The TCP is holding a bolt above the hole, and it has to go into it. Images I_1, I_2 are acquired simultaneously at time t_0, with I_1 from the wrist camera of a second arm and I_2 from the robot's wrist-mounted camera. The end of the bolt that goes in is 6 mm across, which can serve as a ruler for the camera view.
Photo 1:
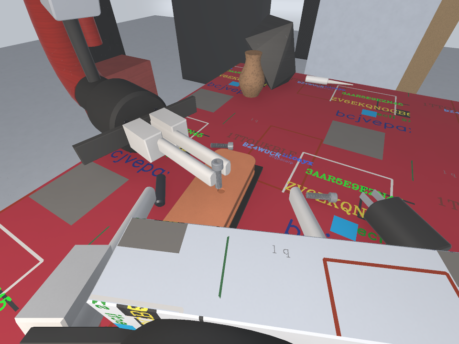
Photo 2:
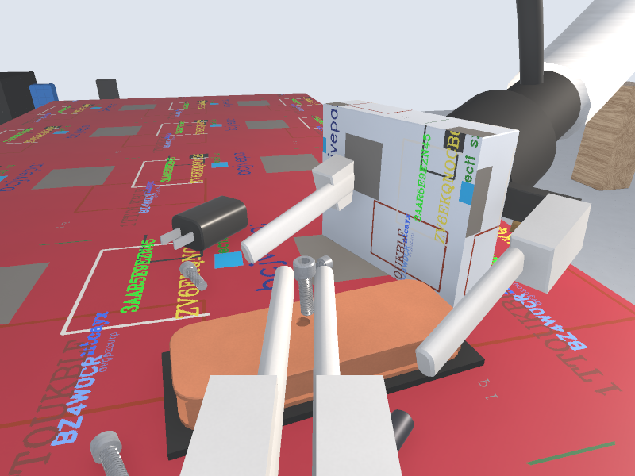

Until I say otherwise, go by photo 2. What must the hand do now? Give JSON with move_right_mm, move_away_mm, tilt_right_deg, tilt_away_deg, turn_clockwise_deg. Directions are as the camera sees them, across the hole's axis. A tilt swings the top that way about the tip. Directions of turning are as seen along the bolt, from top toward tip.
{"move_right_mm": -2.2, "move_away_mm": 0.8, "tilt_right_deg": 3, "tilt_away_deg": 3, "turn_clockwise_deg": 0}
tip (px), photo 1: (218, 186)
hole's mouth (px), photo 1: (221, 190)
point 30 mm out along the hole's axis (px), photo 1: (220, 164)
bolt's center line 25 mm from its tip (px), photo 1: (217, 163)
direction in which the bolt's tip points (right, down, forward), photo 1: [0.01, 0.77, 0.63]
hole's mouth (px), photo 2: (302, 321)
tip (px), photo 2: (307, 312)
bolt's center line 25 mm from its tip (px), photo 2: (304, 264)
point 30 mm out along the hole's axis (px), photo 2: (301, 264)
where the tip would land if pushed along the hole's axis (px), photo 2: (307, 322)
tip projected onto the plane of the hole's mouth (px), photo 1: (218, 191)
